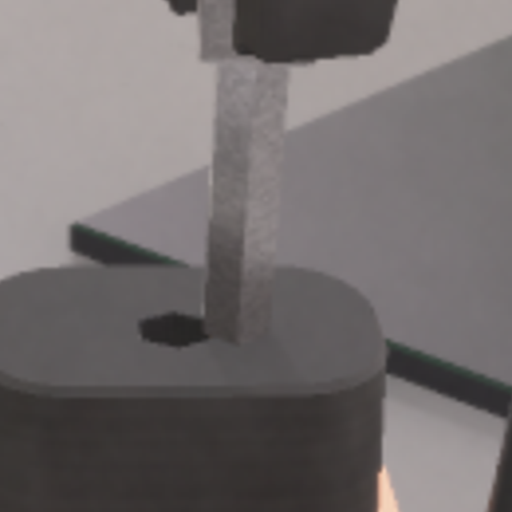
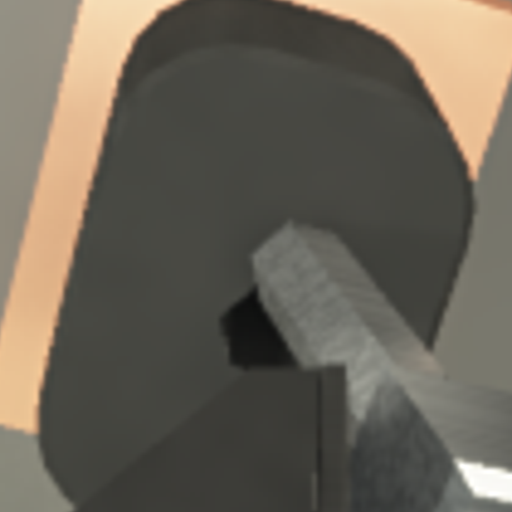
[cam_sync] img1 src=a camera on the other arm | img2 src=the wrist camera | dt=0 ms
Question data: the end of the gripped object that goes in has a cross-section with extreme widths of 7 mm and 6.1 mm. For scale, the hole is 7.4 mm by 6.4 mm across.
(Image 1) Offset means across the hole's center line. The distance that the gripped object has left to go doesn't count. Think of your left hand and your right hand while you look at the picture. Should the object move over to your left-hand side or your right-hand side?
It should move over to the left-hand side.
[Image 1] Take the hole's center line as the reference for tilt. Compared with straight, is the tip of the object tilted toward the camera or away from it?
The tip is tilted 12° away from the camera.
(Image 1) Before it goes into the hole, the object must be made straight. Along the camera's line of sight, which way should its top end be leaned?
Away from the camera
